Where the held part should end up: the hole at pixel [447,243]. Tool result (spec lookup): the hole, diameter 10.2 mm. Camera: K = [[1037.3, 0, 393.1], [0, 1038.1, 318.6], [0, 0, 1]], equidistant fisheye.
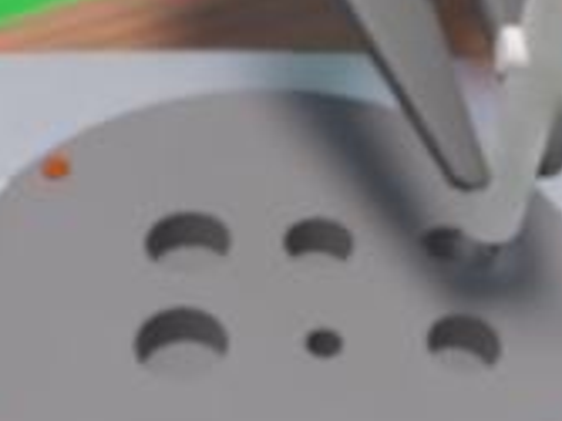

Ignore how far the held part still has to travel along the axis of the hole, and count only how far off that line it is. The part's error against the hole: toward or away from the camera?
Toward
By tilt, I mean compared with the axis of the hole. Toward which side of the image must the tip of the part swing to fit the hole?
Right
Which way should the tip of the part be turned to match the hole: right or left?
Right
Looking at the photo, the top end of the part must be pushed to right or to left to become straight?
left
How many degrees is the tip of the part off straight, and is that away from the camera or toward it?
8.1°, away from the camera
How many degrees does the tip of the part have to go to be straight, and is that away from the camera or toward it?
8.1°, toward the camera
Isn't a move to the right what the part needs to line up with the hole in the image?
No
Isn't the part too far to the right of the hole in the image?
Yes
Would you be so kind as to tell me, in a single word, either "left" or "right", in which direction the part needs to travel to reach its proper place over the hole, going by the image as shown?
left
